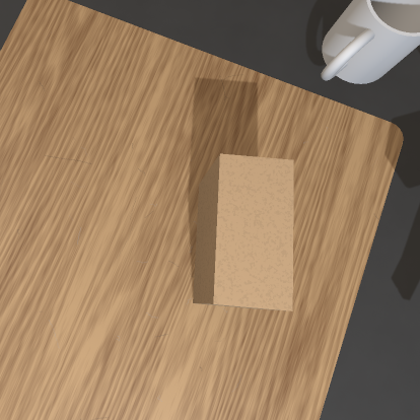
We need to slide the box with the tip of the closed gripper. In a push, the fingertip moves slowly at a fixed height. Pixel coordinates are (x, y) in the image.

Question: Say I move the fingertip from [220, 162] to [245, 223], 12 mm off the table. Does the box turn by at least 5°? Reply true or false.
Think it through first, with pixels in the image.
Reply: In the image, it goes mostly down.
The center of mass is at [238, 237]. Projected to the push's height, it's at [229, 242].
The push's line passes right of the center of mass.
Pushing down, right of the center of mass, turns it clockwise.
Answer: true
